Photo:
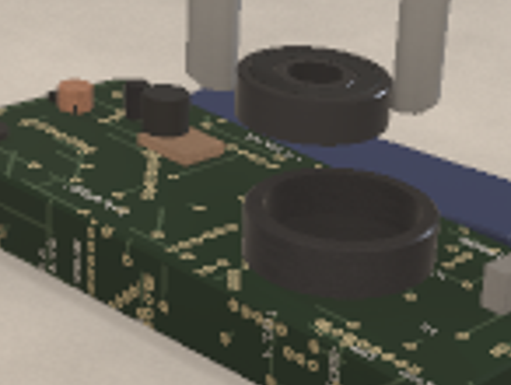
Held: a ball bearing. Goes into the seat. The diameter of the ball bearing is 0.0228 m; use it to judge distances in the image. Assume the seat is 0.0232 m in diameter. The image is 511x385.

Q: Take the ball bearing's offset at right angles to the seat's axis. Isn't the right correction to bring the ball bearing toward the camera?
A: Yes
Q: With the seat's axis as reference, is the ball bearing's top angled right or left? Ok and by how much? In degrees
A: 0 degrees
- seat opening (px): [343, 206]
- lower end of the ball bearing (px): [312, 115]
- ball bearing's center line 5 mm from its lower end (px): [314, 85]
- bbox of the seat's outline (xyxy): [263, 173, 422, 241]
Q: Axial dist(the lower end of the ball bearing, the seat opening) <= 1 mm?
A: no
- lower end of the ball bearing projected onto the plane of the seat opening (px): [308, 173]
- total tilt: 0 degrees
